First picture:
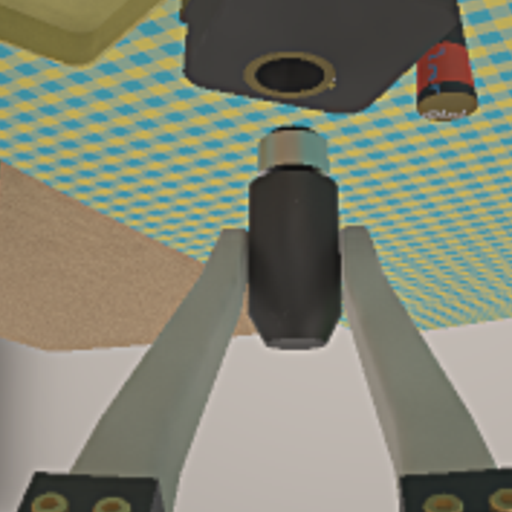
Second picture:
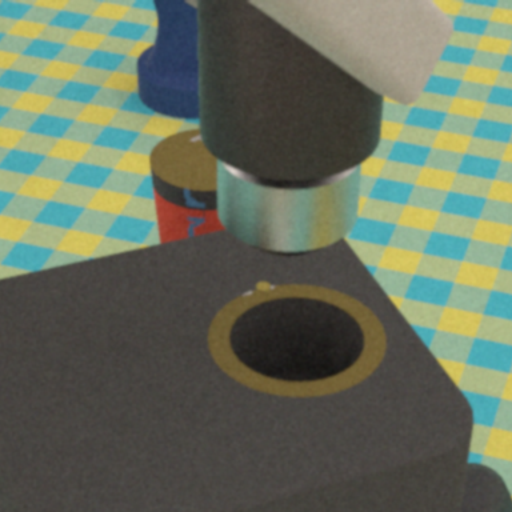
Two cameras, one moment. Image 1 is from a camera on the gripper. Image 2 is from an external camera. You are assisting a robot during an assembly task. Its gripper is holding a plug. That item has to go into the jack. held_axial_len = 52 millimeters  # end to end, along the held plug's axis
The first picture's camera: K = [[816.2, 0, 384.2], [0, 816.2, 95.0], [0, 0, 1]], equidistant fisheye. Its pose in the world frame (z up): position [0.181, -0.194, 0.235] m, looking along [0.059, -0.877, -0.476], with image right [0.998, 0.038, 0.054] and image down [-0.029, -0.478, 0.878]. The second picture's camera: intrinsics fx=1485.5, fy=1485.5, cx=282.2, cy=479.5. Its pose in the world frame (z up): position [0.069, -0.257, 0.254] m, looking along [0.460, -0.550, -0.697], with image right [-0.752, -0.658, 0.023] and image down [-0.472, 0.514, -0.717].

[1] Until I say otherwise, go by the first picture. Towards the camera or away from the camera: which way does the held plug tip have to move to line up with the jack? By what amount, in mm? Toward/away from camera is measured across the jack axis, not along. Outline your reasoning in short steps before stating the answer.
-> The first picture: tip at (293, 136), jack at (289, 75)
The second picture: tip at (287, 227), jack at (297, 338)
Let g be the gap along the axis, d the offset away from the first picture's camera, and s the offset to the right in the first picture
s ≈ 0.9 mm
In the first picture it looks 15.0 mm out along the axis: 0.87 g + 0.5 d = 15.0
In the second picture it looks -1.8 mm across the axis (right is positive): 0.68 d - 0.73 s = -1.8
Solving: g = 18.2 mm, d = -1.7 mm
So: Away, 1.7 mm
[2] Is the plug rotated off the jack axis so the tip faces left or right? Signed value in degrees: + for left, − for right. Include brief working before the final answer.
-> Tip at (293, 136)
50 mm back along its center line: (295, 334)
If it were straight, that would be at (295, 334)
The difference has a component of 0.0 px left
At about 4.41 px/mm, that's 0.0 / 4.41 = 0.0 mm
Its back end leans asin(0.0 / 50) = 0° that way
So: 0
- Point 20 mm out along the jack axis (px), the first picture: (289, 145)
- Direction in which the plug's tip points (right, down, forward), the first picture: [-0.05, -0.88, 0.48]
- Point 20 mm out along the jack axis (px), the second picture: (301, 214)
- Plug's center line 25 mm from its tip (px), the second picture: (293, 45)
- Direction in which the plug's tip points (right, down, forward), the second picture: [-0.02, 0.72, 0.70]
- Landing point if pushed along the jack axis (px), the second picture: (283, 340)
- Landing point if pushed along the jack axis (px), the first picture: (293, 72)
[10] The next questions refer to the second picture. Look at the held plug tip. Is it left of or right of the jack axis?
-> Left
